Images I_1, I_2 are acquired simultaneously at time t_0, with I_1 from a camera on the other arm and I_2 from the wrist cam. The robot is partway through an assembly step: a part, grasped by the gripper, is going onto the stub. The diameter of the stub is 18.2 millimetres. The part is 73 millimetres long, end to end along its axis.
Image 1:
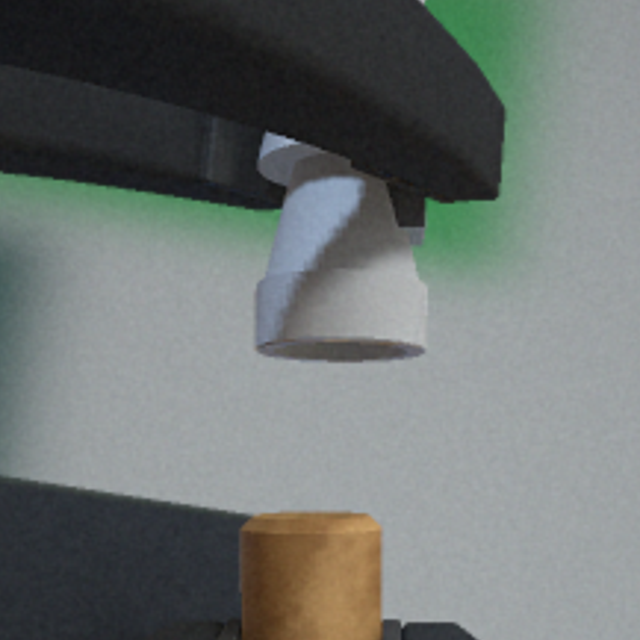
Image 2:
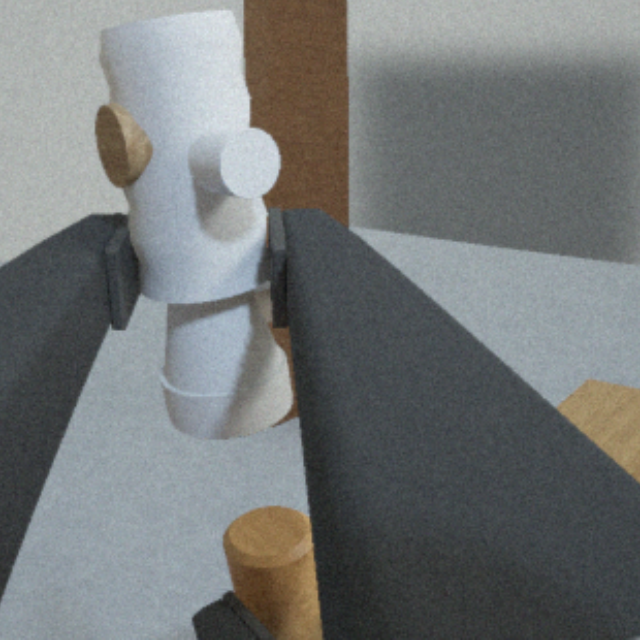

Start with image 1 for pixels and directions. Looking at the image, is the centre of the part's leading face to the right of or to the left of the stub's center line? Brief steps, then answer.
Leading end at (340, 351), stub at (311, 515)
Gap along the axis ≈ 22.1 mm
Pushed straight on, it lands at (340, 509)
Its miss has a component of 29.6 px to the right
Scale that way ≈ 7.46 px/mm
Offset = 29.6 / 7.46 = 4.0 mm
Answer: Right
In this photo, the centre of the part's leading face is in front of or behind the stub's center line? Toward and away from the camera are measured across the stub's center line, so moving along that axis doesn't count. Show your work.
Image 1: leading end at (340, 351), stub at (311, 515)
Image 2: leading end at (230, 407), stub at (268, 530)
Let g be the gap along the axis, d the offset away from image 1's camera, and s the offset to the right in image 1
s ≈ 4.0 mm
In image 1 it looks 22.9 mm out along the axis: 1.0 g + 0.07 d = 22.9
In image 2 it looks -3.0 mm across the axis (right is positive): -0.52 d + 0.85 s = -3.0
Solving: g = 22.0 mm, d = 12.3 mm
Answer: Behind
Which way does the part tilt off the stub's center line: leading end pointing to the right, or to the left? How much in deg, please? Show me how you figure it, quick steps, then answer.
Leading end at (340, 351)
20 mm back along its center line: (342, 214)
If it were straight, that would be at (341, 213)
The difference has a component of 1.3 px to the right
At about 7.04 px/mm, that's 1.3 / 7.04 = 0.2 mm
Its back end leans asin(0.2 / 20) = 1° that way, so its leading end points to the left
Answer: 1° left
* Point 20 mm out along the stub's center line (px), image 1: (310, 358)
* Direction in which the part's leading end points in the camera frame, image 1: [-0.01, 1.00, 0.05]
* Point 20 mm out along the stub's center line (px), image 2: (254, 449)
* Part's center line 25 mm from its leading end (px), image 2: (208, 288)
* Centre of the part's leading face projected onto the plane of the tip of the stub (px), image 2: (246, 493)
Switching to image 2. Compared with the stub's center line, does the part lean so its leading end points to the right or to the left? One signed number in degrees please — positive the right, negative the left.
1
